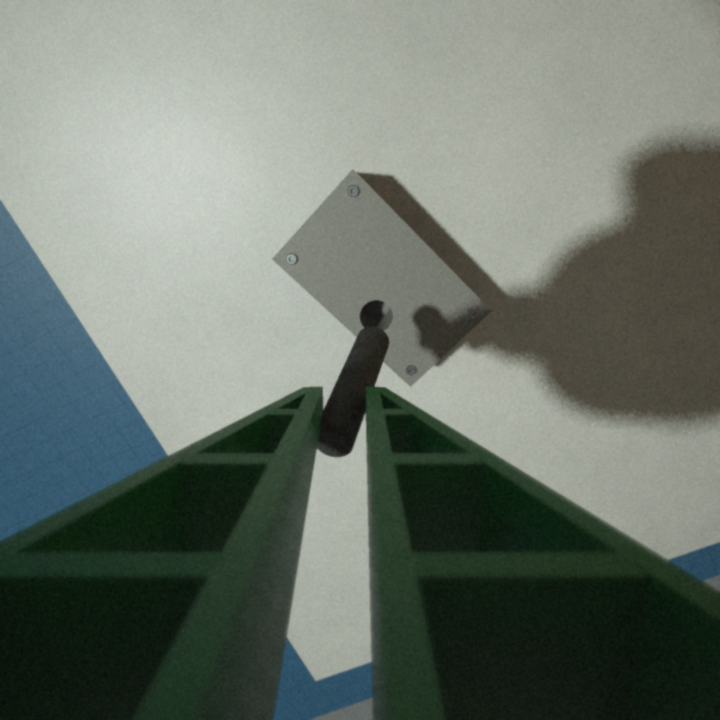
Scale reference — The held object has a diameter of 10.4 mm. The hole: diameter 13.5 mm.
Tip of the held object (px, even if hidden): [373, 339]
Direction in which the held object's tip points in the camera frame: [0.23, -0.55, 0.81]

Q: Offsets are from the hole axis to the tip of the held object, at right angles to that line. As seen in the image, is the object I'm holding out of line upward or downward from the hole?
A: upward

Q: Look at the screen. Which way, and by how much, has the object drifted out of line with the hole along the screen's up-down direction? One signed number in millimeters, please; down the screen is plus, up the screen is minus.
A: -4.2 mm
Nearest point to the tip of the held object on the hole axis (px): [380, 351]

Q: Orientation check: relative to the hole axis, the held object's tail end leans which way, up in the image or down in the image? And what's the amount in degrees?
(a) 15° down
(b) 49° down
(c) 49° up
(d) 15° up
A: a

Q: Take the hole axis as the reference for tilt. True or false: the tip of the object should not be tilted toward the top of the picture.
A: True
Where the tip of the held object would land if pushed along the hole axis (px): [370, 306]

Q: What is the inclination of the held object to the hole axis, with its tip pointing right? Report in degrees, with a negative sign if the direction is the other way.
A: +13

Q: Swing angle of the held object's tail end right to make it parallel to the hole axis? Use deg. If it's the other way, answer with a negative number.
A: +13

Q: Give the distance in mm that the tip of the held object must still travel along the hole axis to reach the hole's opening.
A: Hard to tell when looking along the axis: about 34 to 55 mm. A side view would help.
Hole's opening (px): [376, 316]
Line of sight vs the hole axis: 14°
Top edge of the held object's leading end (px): [373, 327]
